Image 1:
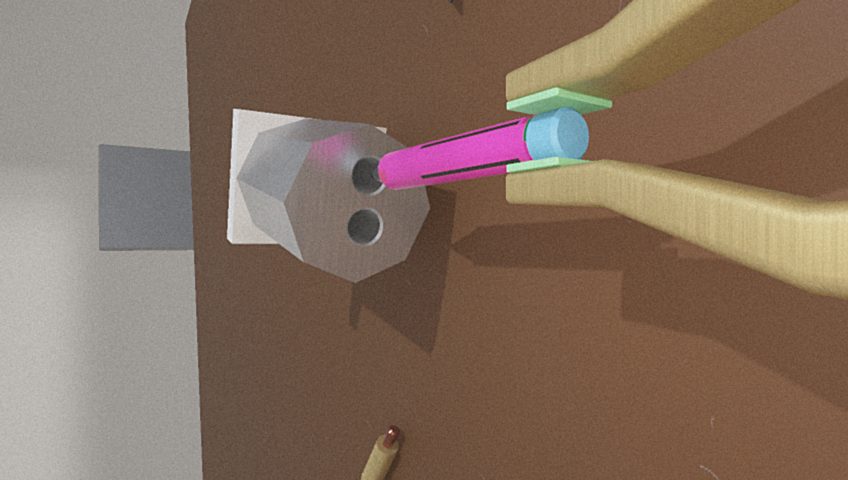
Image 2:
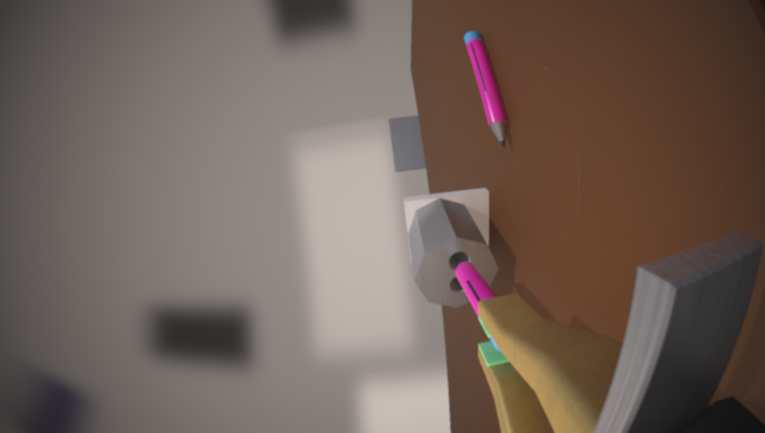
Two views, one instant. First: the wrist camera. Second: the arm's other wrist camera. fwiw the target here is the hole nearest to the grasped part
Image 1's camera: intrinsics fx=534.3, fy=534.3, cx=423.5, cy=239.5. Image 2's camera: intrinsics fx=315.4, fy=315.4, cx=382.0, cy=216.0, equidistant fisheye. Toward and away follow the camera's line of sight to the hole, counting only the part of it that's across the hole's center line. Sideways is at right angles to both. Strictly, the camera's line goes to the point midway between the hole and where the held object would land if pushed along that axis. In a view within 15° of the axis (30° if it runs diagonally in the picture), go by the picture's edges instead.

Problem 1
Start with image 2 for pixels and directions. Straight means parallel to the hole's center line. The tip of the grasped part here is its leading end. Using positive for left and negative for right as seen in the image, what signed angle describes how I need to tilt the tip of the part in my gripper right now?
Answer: -5.3°
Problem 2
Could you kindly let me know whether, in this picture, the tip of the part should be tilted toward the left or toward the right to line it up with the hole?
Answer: The tip should be tilted toward the right.
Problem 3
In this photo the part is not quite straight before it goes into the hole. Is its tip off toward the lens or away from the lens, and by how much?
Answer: Away from the lens, 11.5°
